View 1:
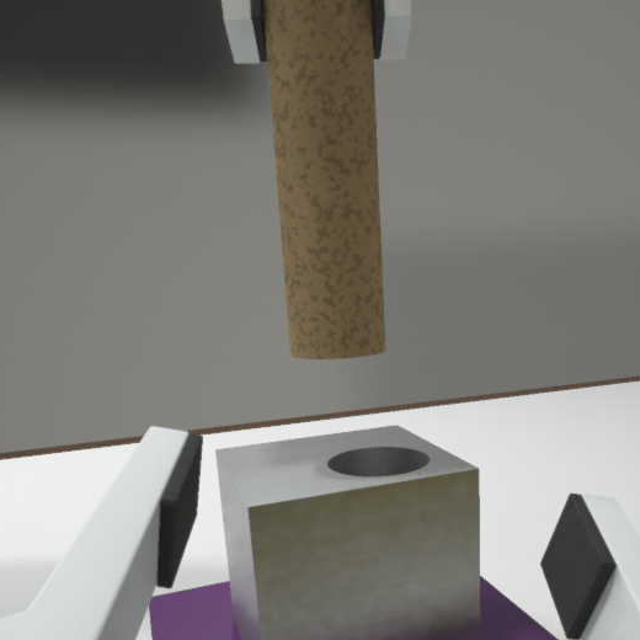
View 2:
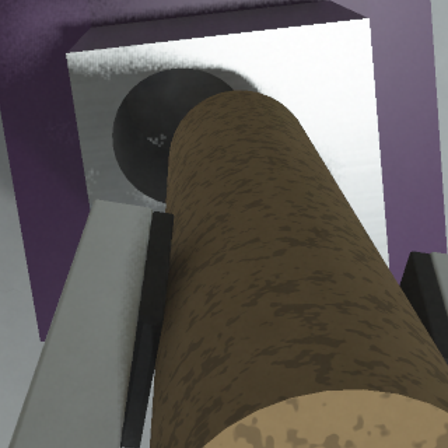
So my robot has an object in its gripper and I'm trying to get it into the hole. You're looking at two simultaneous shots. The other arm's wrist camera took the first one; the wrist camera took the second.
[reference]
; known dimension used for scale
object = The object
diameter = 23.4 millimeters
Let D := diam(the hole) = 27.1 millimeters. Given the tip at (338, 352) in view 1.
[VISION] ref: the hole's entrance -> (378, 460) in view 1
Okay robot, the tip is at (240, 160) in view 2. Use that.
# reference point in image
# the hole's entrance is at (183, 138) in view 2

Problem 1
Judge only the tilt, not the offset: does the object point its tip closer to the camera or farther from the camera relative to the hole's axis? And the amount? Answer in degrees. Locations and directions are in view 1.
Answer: 0°
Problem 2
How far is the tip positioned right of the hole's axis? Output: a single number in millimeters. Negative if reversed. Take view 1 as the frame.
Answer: -9
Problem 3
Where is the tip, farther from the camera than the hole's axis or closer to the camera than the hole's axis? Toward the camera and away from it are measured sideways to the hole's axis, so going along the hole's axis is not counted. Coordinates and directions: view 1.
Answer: closer
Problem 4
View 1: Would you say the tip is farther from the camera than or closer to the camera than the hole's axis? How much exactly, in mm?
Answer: closer, 4 mm
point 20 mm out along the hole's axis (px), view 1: (375, 385)
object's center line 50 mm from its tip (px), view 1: (325, 132)
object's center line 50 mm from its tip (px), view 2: (262, 251)
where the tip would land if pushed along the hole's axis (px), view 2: (232, 127)
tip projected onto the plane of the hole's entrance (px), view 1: (344, 466)
